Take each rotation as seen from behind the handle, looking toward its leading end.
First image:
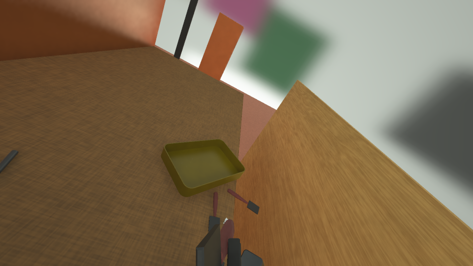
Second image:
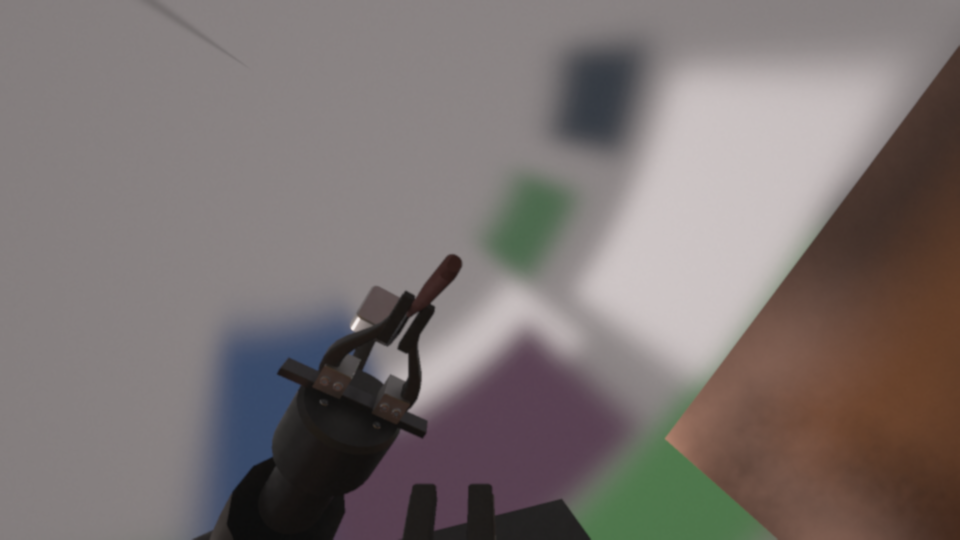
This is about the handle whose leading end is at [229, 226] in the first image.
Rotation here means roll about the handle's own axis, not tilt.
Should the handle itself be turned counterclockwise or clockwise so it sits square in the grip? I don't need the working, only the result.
clockwise
